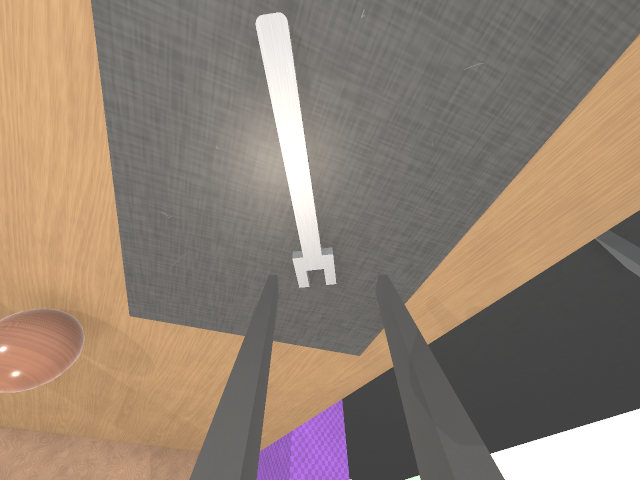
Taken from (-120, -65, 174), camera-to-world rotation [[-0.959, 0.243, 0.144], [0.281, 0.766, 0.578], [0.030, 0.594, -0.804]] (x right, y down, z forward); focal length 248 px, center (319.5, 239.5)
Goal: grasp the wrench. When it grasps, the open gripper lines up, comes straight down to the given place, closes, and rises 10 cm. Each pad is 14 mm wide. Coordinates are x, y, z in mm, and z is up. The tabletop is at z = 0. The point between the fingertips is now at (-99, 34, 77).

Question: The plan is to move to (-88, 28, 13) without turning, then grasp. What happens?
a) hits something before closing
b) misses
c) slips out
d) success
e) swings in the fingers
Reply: b

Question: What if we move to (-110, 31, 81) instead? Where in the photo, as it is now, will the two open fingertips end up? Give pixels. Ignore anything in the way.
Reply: (295, 278) and (398, 277)

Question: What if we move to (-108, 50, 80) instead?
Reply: (303, 301) and (398, 300)
